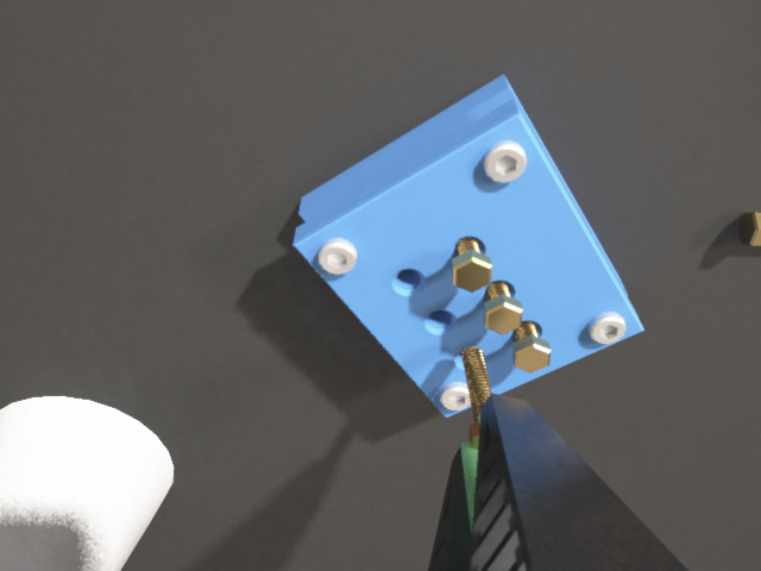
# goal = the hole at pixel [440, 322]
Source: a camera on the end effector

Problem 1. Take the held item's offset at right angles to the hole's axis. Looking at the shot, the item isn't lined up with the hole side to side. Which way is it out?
Right
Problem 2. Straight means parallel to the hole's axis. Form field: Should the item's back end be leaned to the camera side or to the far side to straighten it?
The back end should be leaned 15° to the camera side.
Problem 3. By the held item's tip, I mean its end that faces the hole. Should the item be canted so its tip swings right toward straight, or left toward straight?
Right
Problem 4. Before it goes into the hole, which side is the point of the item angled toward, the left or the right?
It's angled toward the left.
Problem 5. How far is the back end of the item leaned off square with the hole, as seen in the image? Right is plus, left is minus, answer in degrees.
3°
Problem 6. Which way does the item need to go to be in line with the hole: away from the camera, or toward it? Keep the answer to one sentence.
It needs to go toward the camera.
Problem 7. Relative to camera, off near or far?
Far
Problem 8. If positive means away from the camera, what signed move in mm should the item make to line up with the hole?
-4.4 mm
